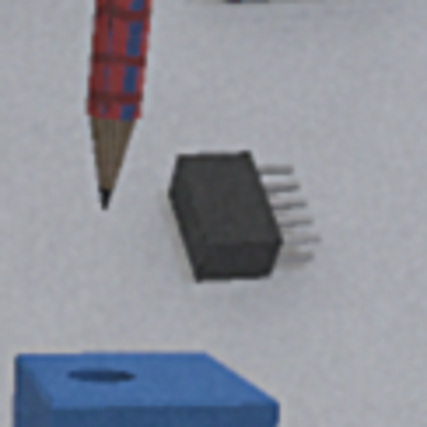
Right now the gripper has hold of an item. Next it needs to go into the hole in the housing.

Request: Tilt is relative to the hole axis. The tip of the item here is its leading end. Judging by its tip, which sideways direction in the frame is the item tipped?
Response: Left

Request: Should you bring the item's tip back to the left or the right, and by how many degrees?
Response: The right, 3°

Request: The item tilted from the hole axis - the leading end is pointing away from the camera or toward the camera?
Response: Away

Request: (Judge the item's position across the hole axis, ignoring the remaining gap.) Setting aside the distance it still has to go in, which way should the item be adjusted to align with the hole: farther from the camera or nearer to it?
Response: Nearer
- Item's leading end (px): (104, 209)
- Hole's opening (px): (101, 375)
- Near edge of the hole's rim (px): (100, 382)
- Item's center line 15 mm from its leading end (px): (112, 117)
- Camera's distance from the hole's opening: 19.2 cm
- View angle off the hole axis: 79 degrees
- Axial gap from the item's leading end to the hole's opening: 19.6 mm
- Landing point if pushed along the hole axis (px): (99, 325)
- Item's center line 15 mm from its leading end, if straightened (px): (107, 116)
